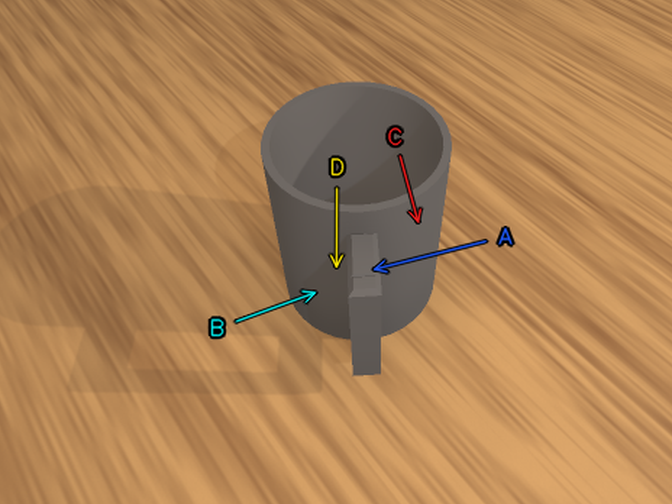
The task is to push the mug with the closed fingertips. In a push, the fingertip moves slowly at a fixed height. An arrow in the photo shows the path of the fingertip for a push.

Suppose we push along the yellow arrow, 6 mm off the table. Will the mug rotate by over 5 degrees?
Yes.
